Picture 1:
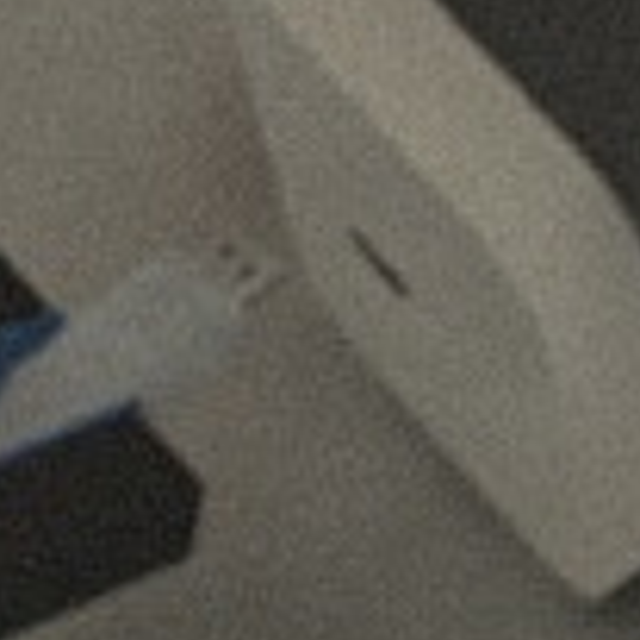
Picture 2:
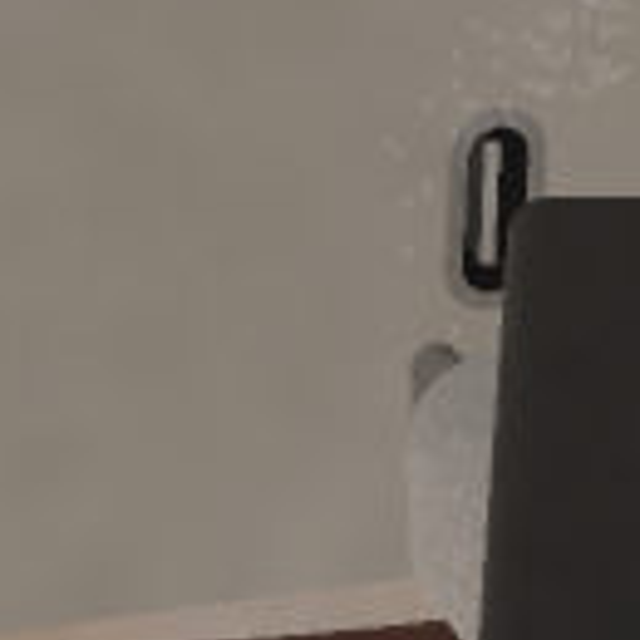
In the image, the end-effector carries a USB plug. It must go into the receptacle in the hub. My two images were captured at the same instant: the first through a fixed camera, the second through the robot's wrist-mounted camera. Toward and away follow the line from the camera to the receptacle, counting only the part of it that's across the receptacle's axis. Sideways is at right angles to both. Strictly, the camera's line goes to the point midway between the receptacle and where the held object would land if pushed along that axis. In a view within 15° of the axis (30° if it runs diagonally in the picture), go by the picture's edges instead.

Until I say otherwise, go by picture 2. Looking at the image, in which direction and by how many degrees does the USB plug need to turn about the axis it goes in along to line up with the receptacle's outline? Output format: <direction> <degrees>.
clockwise 4
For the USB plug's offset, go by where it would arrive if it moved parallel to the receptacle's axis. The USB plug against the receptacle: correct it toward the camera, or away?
toward the camera
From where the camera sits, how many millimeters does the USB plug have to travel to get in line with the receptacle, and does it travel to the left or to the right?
8.7 mm, to the right
